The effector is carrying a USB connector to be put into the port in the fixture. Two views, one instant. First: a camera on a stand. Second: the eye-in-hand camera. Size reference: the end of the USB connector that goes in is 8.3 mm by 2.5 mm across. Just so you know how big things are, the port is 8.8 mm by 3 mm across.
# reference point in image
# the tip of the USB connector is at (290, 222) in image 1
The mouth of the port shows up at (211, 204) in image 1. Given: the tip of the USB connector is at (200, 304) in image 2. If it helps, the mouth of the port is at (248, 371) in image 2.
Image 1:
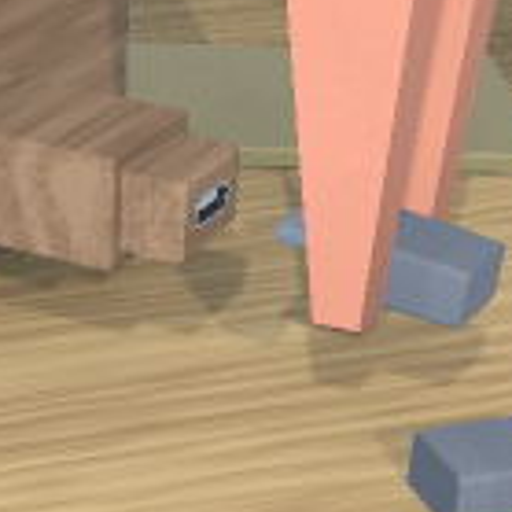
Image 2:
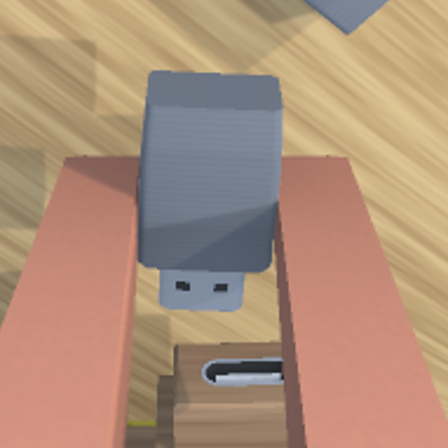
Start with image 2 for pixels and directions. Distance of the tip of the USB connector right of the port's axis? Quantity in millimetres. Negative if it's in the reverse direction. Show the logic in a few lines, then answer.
Leading end at (200, 304), port at (248, 371)
Gap along the axis ≈ 8.1 mm
Pushed straight in, it lands at (200, 357)
Its miss has a component of 47.9 px left
Scale that way ≈ 9.71 px/mm
Offset = 47.9 / 9.71 = 4.9 mm
So: -4.9

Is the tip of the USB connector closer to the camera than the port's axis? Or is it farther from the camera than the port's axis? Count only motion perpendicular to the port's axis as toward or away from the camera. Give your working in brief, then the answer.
Image 2: leading end at (200, 304), port at (248, 371)
Image 1: leading end at (290, 222), port at (211, 204)
Let g be the gap along the axis, d the offset away from image 2's camera, and s the offset to the right in image 2
s ≈ -4.9 mm
In image 2 it looks 6.8 mm out along the axis: 0.66 g + 0.75 d + 0.03 s = 6.8
In image 1 it looks 0.1 mm across the axis (down is positive): 0.93 d + 0.36 s = 0.1
Solving: g = 8.2 mm, d = 2.0 mm
So: Farther

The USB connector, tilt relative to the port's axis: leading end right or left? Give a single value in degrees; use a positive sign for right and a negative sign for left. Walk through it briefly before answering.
Leading end at (200, 304)
20 mm back along its center line: (211, 134)
If it were straight, that would be at (199, 143)
The difference has a component of 11.5 px right
At about 11.26 px/mm, that's 11.5 / 11.26 = 1.0 mm
Its rear end leans asin(1.0 / 20) = 3° that way, so its leading end points left
So: -3

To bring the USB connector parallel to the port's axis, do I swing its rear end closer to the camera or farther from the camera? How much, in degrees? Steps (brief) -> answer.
Leading end at (200, 304)
20 mm back along its center line: (211, 134)
If it were straight, that would be at (199, 143)
The difference has a component of 9.9 px farther from the camera
At about 6.28 px/mm, that's 9.9 / 6.28 = 1.6 mm
Its rear end leans asin(1.6 / 20) = 5° that way, so its leading end points closer to the camera
So: 5° closer
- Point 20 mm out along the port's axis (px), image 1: (371, 239)
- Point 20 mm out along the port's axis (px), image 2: (253, 228)
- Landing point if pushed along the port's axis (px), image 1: (227, 208)

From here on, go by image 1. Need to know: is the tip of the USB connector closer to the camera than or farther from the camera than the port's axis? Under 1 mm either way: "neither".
Farther

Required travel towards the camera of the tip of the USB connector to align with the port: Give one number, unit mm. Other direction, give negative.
5.3
